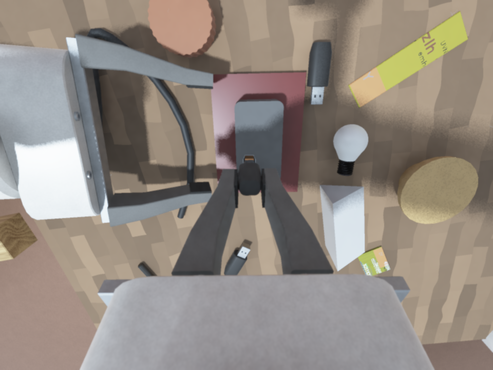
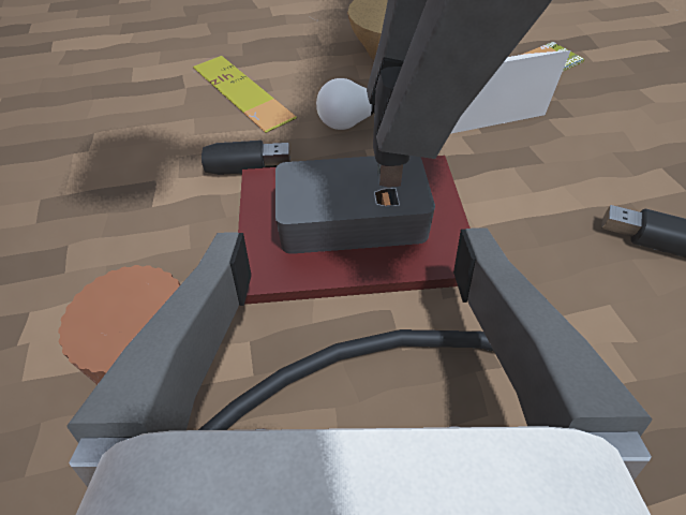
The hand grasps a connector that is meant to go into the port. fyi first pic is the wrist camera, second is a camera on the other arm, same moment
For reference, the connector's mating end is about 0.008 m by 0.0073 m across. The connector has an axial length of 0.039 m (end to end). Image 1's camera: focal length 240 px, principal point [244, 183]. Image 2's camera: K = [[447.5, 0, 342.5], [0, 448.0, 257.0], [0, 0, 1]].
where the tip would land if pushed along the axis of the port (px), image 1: [248, 160]
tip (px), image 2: [388, 179]
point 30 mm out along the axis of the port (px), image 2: [392, 130]
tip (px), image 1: [249, 164]
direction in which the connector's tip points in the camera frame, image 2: [0.01, 0.60, 0.80]
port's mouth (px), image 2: [386, 197]
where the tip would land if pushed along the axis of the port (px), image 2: [386, 197]

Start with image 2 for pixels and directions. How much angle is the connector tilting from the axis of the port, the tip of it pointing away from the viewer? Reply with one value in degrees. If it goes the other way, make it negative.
0
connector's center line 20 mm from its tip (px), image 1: [249, 175]
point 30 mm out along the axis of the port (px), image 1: [249, 175]
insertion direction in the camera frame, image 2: [0.01, 0.60, 0.80]
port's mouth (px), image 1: [249, 160]
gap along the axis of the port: 9.0 mm
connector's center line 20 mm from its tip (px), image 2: [392, 133]
